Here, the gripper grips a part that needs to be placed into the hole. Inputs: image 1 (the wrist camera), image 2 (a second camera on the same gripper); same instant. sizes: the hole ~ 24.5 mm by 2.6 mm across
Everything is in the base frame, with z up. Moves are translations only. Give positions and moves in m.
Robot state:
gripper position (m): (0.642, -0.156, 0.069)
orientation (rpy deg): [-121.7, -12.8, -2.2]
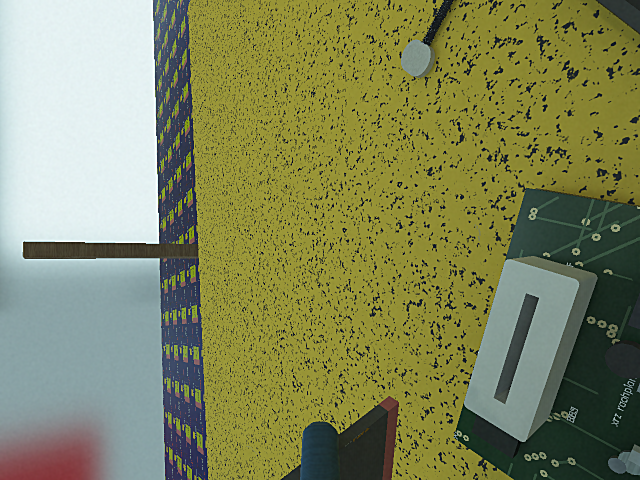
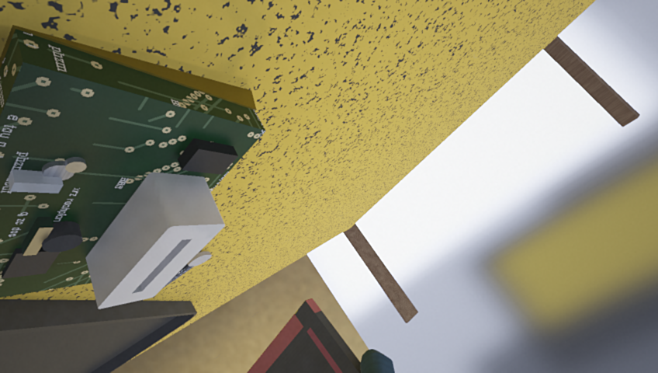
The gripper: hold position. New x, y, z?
(0.642, -0.156, 0.069)
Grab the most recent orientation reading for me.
[-121.7, -12.8, -2.2]
